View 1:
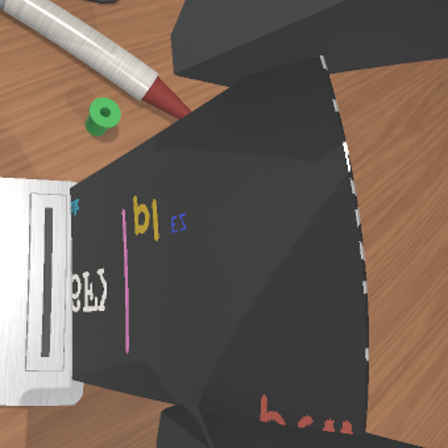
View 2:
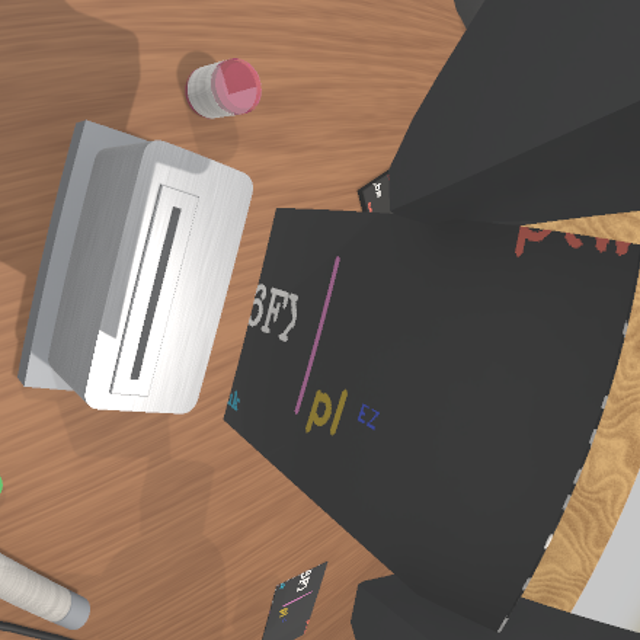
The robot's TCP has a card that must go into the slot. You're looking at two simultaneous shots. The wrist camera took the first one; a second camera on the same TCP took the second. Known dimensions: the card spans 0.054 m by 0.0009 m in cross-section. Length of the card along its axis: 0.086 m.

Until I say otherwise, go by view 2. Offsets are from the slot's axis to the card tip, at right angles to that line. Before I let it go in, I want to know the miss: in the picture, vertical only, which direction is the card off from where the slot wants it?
Up
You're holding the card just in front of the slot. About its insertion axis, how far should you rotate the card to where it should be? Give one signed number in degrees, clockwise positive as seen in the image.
+2°
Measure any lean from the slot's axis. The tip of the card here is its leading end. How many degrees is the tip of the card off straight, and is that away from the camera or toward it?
12°, away from the camera
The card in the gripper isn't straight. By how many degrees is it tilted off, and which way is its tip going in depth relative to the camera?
12°, tip away from the camera
